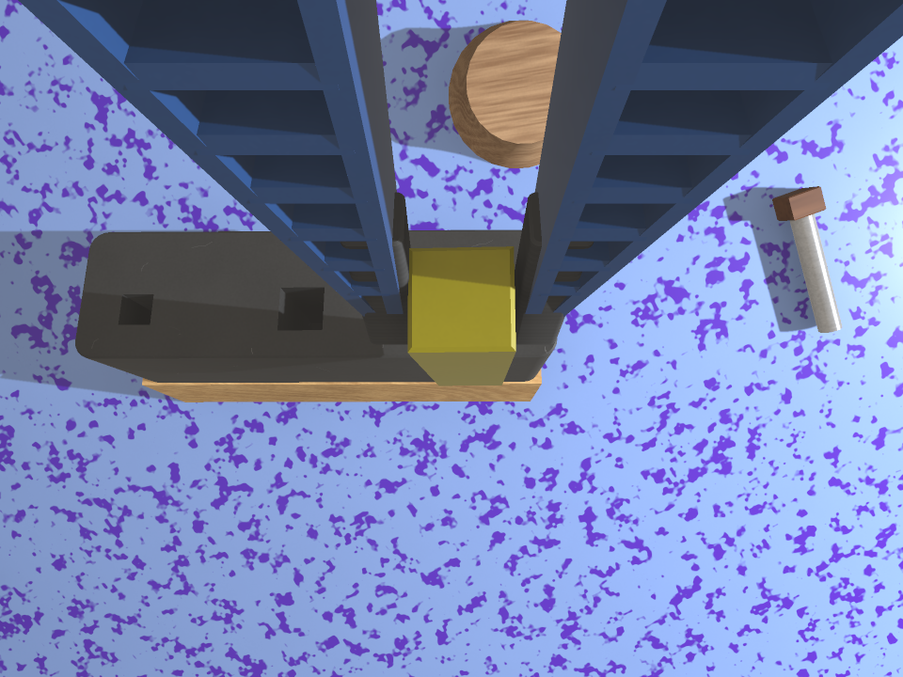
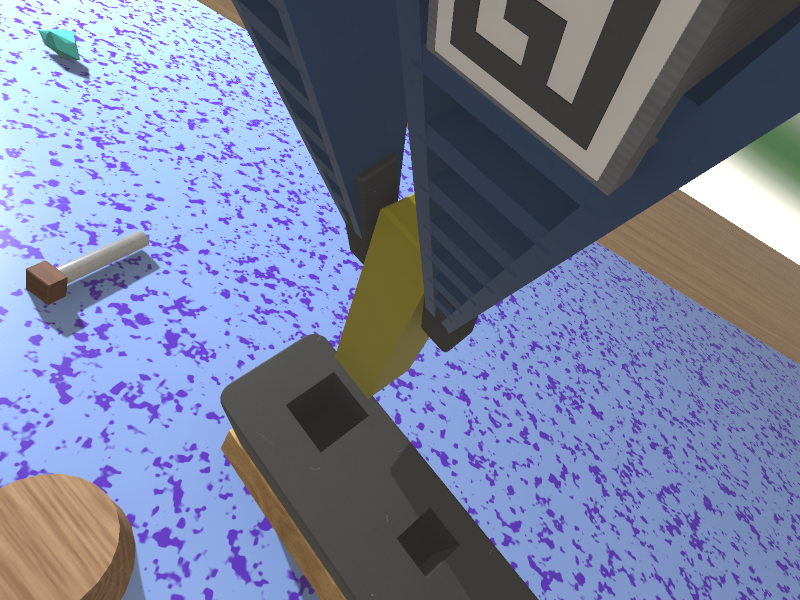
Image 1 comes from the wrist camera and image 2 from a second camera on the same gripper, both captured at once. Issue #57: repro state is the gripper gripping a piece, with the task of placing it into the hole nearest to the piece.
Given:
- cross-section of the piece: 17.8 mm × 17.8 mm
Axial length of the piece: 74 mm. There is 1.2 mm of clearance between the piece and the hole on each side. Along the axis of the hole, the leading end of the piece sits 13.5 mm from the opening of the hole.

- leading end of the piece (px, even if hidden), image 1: (470, 354)
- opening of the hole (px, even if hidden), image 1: (467, 307)
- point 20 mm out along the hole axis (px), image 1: (468, 287)
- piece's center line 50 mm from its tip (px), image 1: (465, 323)
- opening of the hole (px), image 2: (327, 410)
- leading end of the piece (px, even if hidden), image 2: (371, 364)
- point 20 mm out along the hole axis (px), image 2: (329, 389)
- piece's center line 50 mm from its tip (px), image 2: (410, 281)
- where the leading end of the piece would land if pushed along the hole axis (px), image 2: (368, 379)
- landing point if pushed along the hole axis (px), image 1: (469, 364)

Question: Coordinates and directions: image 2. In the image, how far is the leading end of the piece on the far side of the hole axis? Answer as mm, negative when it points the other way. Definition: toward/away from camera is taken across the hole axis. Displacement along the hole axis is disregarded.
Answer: 13.4

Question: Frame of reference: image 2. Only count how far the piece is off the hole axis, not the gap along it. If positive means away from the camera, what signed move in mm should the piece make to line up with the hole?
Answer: -13.4 mm

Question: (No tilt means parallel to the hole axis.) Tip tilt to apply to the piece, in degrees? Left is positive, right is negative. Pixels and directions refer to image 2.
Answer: -5°

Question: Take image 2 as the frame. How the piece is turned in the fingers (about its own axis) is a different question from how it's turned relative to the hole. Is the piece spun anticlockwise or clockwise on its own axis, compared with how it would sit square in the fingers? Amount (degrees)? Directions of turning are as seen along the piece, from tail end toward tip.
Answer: 0°

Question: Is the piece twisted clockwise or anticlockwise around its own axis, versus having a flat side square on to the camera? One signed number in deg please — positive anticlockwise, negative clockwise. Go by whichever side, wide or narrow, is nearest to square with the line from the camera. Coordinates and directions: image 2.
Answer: -28

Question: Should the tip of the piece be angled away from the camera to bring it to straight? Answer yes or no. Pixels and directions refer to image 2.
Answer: yes

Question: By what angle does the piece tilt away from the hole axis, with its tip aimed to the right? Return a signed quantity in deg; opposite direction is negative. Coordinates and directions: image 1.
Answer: 2

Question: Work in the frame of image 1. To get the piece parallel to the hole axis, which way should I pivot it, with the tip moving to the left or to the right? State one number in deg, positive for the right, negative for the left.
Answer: -2
